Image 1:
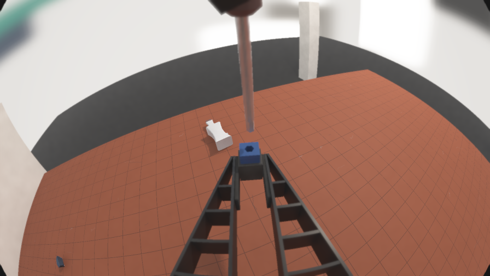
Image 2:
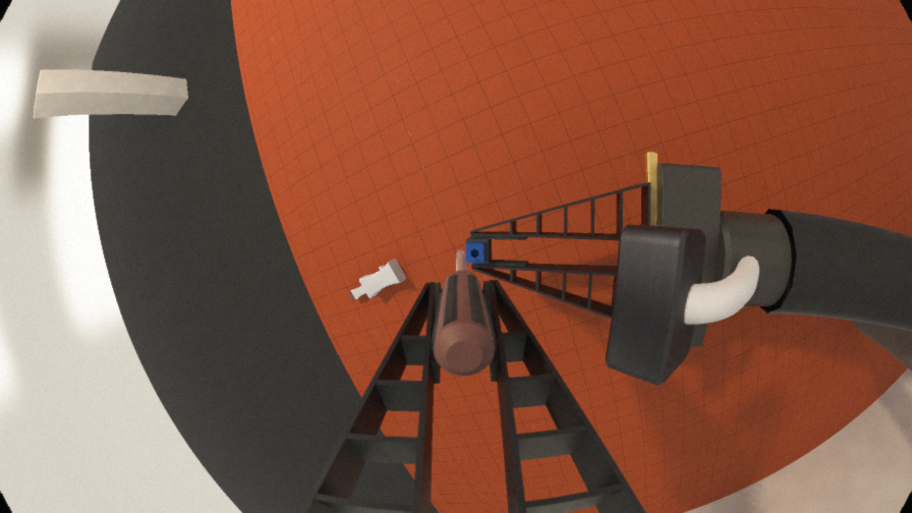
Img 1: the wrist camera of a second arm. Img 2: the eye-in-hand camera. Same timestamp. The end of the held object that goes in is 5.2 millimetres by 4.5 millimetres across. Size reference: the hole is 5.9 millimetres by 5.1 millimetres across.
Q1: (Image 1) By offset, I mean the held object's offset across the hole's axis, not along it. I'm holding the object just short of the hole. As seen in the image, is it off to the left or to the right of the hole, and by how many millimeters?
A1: To the right, 1.5 mm
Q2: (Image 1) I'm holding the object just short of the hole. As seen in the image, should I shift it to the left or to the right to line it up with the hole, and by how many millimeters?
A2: To the left, 1.5 mm
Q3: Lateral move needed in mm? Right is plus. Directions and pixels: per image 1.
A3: -1.5 mm
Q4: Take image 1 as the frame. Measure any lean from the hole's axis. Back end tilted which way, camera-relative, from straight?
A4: Toward the camera.
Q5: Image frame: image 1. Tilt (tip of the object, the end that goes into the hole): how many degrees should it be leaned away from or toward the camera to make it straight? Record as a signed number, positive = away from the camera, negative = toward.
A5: -14°
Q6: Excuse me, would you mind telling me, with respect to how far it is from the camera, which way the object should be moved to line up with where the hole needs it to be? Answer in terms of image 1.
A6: Nearer the camera
